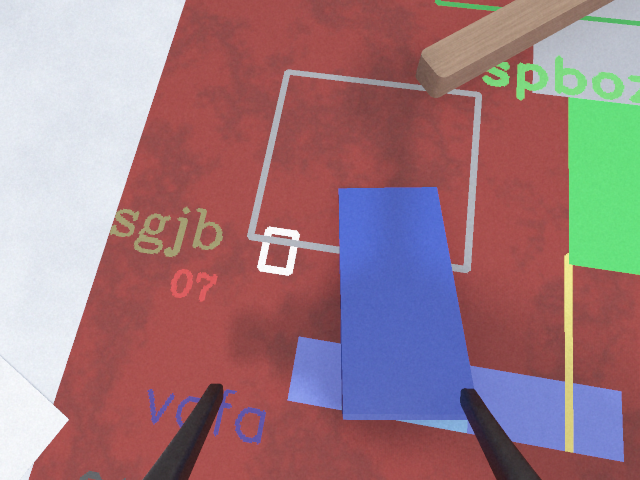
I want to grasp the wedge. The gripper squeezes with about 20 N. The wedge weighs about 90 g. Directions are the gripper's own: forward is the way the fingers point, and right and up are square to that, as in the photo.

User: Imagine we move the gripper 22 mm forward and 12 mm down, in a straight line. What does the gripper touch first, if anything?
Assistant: The wedge

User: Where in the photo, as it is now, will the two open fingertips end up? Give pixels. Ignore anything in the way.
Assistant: (238, 387) and (442, 391)

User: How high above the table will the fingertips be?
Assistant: 19 mm
